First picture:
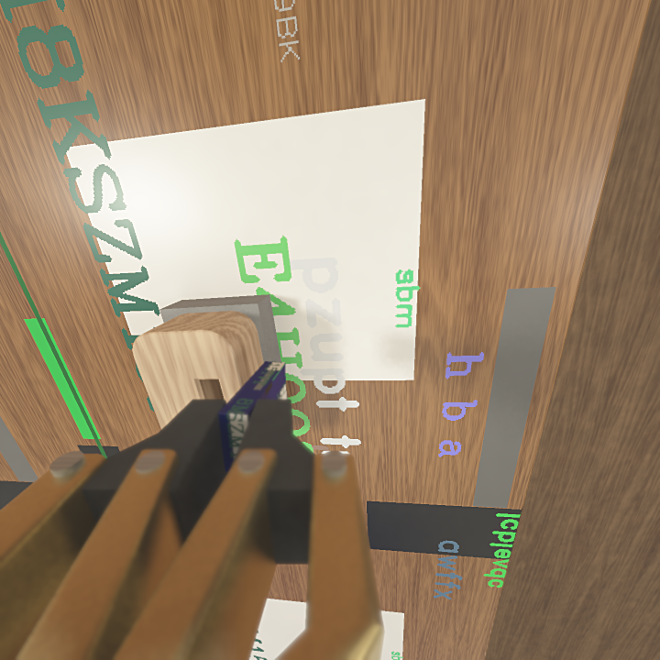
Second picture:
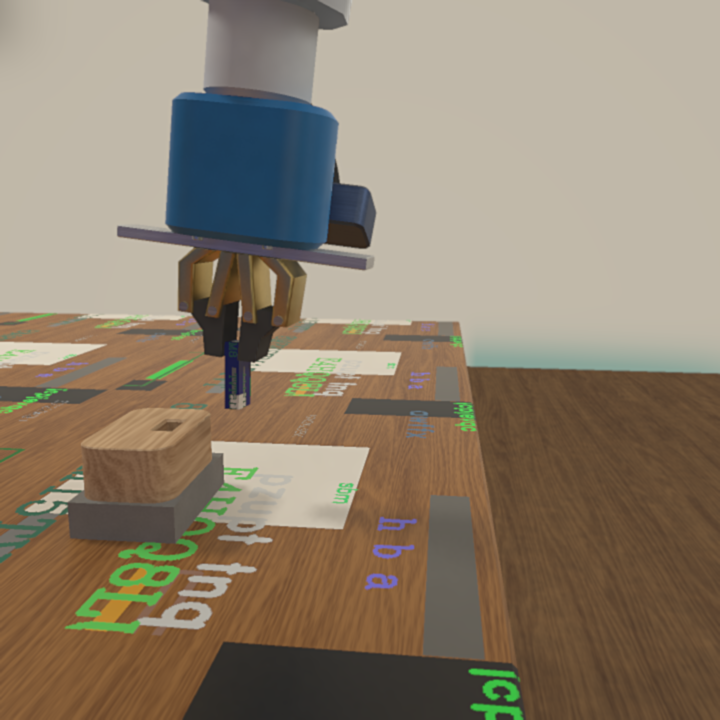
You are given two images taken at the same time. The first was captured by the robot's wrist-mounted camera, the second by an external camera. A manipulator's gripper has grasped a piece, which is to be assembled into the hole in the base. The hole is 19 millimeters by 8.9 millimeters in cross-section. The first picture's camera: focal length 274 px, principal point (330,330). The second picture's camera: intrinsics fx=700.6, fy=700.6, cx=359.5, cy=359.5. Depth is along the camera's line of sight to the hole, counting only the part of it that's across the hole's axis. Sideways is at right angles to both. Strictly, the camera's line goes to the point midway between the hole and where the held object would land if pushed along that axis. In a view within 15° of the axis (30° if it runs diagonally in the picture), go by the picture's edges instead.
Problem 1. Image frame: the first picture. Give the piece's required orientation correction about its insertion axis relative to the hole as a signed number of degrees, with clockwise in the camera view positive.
-5°
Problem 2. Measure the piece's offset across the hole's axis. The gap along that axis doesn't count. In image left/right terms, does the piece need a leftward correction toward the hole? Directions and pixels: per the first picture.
Yes
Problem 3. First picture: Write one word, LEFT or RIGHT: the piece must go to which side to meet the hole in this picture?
LEFT
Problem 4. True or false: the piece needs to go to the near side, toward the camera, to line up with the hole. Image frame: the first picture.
False
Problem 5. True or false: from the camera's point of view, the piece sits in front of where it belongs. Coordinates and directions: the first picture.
True
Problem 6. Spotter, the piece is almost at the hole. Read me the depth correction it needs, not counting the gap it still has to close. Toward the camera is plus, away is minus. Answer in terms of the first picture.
-30 mm
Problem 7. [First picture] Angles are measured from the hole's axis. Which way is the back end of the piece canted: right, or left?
It's canted left.
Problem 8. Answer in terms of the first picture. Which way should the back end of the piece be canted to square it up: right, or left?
It should be canted right.
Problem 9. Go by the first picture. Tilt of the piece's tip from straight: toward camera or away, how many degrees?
Away, 4°
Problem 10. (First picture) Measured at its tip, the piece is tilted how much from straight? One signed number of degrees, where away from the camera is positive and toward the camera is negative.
+4°
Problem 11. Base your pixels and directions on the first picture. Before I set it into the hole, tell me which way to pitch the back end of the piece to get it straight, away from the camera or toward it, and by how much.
Away from the camera by 4°
